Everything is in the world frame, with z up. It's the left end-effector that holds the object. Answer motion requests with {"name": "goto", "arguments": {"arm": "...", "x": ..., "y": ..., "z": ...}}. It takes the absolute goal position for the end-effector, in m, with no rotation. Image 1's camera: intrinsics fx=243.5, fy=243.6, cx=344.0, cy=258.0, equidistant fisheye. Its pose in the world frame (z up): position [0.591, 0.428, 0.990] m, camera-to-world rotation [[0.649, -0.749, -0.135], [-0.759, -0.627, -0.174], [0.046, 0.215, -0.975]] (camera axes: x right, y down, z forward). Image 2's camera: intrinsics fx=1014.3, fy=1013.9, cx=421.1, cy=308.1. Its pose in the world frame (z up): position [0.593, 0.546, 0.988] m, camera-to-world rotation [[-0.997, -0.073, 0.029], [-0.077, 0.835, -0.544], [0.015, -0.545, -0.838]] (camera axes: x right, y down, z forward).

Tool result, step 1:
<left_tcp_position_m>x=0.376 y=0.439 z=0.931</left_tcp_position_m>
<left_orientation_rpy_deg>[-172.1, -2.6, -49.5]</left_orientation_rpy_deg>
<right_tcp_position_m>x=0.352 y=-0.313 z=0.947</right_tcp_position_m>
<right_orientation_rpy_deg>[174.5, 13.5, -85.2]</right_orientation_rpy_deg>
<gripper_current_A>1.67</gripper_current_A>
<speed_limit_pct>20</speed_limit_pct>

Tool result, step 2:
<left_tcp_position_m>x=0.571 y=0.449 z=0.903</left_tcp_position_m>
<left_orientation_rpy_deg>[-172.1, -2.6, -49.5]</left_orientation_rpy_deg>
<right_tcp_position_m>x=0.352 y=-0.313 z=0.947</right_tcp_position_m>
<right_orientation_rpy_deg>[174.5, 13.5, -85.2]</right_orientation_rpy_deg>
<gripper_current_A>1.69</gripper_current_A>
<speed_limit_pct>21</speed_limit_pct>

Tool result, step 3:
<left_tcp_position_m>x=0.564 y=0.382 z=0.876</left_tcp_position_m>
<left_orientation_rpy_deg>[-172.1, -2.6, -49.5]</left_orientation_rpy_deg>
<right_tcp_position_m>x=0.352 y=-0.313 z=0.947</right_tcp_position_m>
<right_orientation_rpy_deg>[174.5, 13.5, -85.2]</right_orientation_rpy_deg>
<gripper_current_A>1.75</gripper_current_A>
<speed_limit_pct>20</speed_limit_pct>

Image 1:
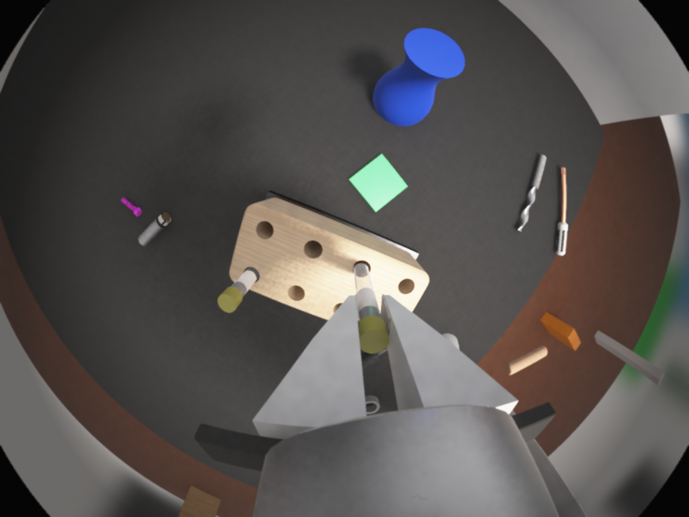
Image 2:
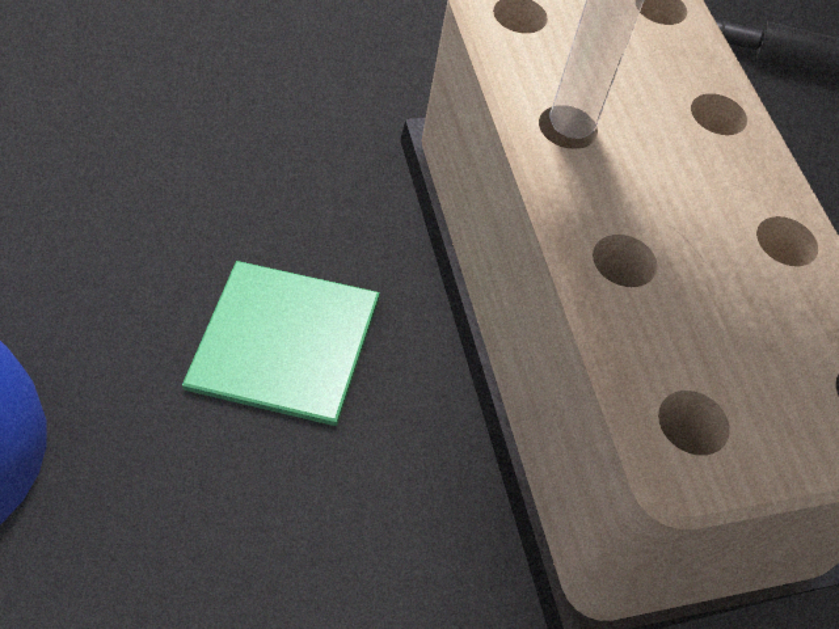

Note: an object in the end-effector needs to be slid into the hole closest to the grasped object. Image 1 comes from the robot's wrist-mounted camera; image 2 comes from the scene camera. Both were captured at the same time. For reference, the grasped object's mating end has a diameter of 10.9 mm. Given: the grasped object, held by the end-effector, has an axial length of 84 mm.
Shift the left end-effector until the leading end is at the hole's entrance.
{"name": "goto", "arguments": {"arm": "left", "x": 0.565, "y": 0.382, "z": 0.874}}
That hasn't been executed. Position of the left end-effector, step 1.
x=0.376 y=0.439 z=0.931
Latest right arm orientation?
[174.5, 13.5, -85.2]
